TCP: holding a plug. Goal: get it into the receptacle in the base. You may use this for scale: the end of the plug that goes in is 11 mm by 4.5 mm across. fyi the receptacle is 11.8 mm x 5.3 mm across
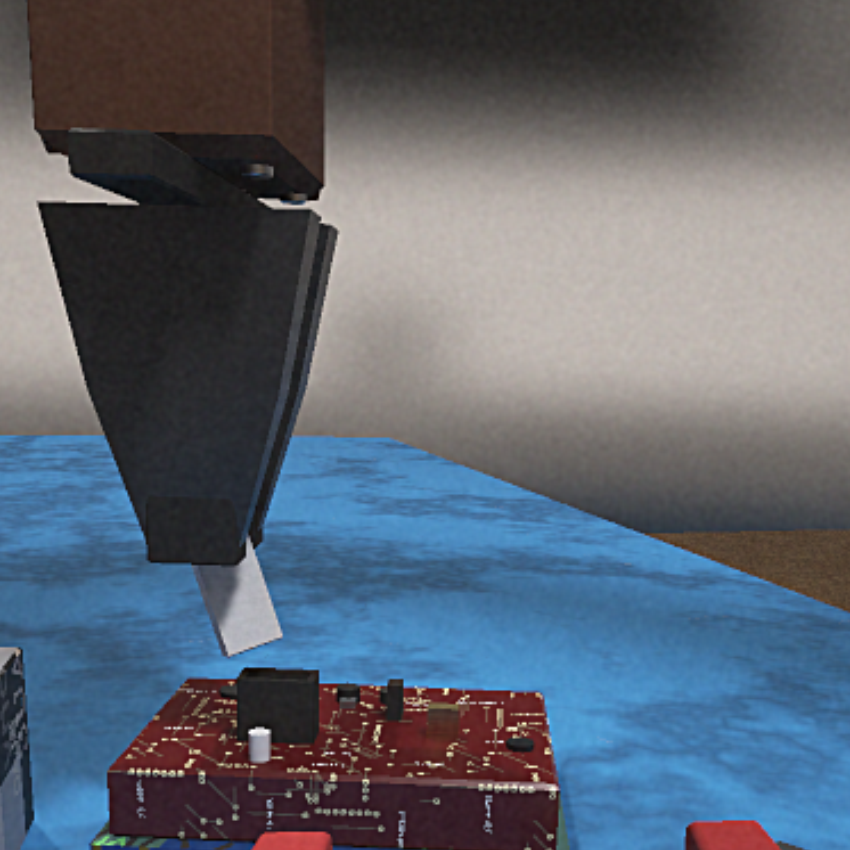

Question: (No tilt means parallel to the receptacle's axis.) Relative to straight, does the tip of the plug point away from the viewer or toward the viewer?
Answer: toward

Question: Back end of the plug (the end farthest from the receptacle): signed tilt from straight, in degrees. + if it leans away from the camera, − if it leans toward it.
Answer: 10°

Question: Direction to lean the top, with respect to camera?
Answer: Toward the camera.

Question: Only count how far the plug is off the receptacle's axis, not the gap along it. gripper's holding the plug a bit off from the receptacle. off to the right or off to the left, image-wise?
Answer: to the left

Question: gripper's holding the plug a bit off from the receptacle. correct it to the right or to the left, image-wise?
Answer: to the right

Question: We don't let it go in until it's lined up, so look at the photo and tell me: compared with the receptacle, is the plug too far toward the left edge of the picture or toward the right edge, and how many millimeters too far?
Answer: Toward the left edge, 4.6 mm

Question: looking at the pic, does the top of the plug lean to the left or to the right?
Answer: left
